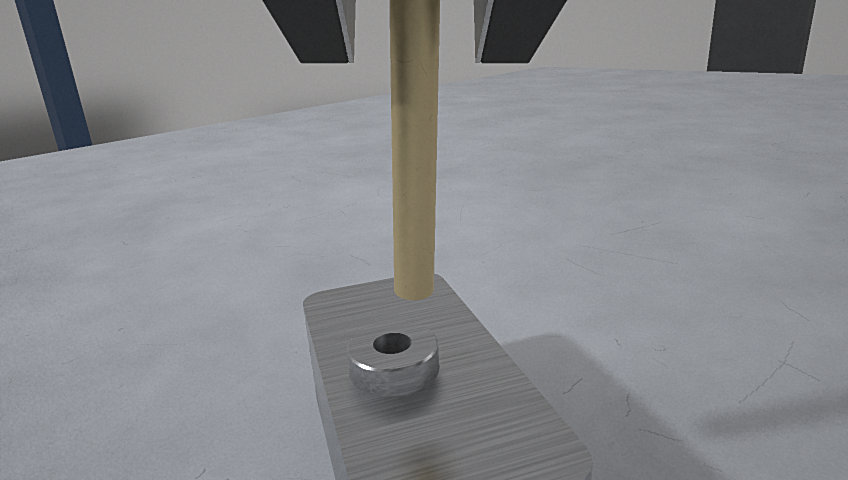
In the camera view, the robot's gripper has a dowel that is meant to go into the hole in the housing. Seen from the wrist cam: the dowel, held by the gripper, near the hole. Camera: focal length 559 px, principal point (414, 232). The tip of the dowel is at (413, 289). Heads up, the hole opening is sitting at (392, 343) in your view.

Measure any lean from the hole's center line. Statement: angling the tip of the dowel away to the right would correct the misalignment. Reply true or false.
true
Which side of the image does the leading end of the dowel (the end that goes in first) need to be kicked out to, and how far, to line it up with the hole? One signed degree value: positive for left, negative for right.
-3°
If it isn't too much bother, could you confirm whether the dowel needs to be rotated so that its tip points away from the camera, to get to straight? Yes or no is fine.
No
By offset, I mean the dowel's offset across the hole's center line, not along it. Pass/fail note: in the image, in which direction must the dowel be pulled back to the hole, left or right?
Left
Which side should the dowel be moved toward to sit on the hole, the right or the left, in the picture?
left
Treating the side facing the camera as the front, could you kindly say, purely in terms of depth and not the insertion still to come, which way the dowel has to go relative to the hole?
Toward the back
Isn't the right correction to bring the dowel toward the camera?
No
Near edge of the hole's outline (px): (392, 354)
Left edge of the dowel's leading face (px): (394, 289)
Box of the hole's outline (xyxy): [373, 332, 411, 354]
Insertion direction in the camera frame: [0.06, 0.93, 0.36]
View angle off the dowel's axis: 57°
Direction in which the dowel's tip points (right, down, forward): [0.00, 0.89, 0.46]
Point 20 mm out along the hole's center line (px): (384, 251)
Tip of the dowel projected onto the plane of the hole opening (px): (418, 356)
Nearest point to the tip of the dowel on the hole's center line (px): (386, 277)
